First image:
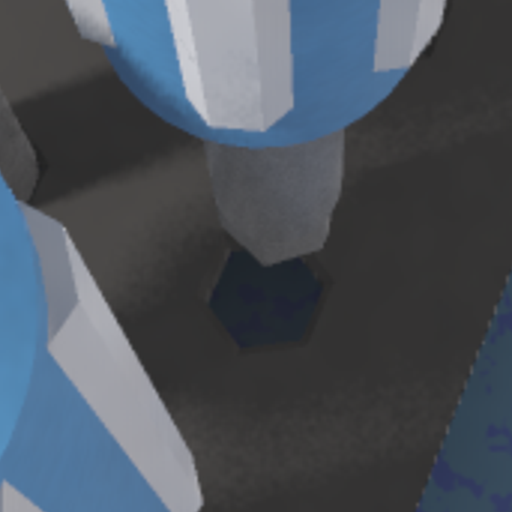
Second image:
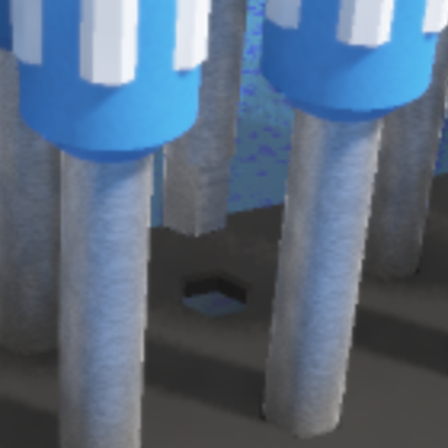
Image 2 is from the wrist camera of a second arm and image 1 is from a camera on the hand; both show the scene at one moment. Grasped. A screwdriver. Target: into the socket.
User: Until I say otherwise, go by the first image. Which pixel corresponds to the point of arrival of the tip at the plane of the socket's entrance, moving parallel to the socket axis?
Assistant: (285, 245)

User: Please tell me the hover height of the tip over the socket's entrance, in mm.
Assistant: 11.5 mm

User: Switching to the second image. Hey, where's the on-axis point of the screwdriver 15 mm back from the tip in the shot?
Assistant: (200, 110)

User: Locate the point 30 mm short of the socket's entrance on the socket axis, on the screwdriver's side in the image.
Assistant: (231, 82)

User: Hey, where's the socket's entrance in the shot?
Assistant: (214, 292)

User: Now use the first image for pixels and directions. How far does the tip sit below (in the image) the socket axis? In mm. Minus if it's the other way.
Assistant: -3.5

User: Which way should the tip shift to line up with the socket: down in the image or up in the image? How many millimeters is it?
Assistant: Down, 3.5 mm

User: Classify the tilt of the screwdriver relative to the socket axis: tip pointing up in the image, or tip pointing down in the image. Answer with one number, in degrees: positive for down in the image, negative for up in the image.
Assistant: -2

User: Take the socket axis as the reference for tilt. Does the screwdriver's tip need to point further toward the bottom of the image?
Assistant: Yes

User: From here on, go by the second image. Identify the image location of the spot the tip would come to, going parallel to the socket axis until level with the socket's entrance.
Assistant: (187, 297)

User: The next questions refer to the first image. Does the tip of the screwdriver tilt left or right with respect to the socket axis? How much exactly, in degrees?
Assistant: Left, 1°

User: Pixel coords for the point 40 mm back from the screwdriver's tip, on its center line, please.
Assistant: (267, 56)

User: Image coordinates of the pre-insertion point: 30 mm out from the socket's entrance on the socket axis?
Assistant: (241, 189)

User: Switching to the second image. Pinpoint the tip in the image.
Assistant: (192, 221)

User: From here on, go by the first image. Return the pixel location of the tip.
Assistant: (279, 208)

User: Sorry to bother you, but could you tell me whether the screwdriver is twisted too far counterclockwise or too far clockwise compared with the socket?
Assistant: Counterclockwise

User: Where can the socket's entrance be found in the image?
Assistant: (264, 290)
